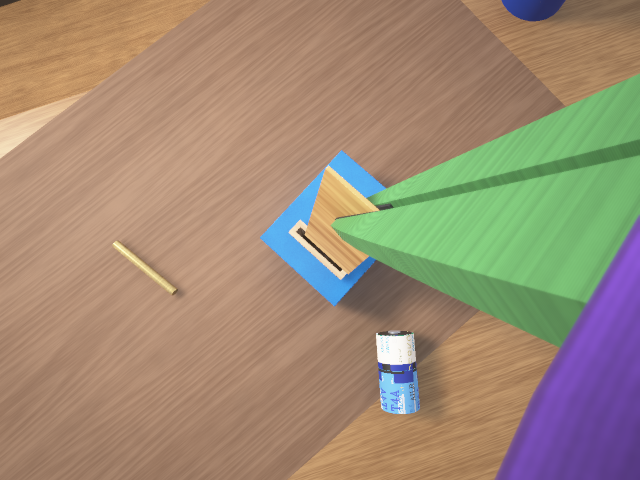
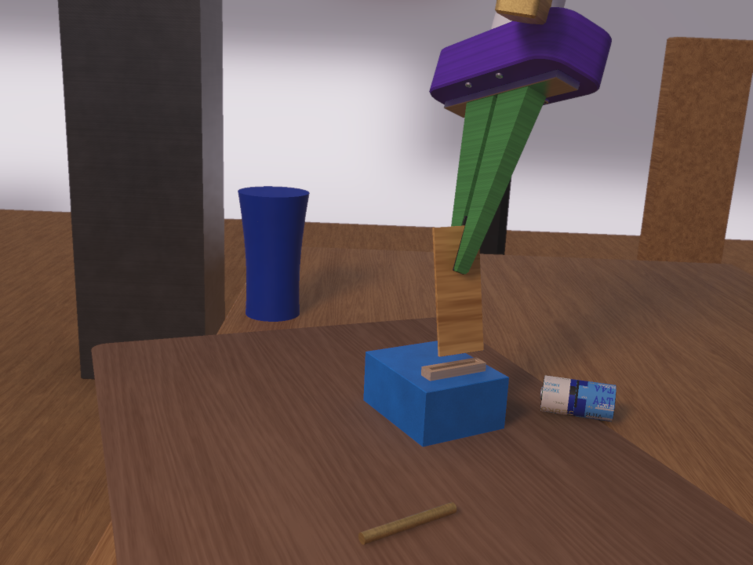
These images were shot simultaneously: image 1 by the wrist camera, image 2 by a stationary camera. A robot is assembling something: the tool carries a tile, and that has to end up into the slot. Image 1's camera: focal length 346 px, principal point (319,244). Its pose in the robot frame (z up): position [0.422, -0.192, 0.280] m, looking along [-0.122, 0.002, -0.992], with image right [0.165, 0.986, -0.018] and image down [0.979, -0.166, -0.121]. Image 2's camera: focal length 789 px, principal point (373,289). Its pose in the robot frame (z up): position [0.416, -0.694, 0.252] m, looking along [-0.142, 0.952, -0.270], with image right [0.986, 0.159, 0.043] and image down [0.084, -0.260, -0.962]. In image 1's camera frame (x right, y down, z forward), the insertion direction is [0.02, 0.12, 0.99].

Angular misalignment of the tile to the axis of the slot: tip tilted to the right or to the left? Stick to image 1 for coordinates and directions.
left
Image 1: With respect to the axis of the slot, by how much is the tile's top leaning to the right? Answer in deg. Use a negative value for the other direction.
9
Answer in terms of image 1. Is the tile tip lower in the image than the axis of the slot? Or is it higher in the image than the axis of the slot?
lower
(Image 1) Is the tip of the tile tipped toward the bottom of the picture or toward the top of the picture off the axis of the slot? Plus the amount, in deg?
9° down
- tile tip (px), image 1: (327,253)
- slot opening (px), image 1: (320,249)
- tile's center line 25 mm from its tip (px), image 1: (334,242)
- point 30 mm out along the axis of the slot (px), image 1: (319,243)
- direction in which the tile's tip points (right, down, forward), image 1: [-0.13, 0.27, 0.95]
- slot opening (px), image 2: (454,364)
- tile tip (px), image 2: (461,353)
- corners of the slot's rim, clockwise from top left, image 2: (428,367), (475,359), (478,361), (432,369)
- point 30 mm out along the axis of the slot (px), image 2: (457,322)
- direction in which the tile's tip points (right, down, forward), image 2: [0.05, 1.00, 0.08]
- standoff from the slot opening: 7.1 mm
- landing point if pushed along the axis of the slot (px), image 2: (460,363)
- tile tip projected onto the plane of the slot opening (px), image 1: (327,254)
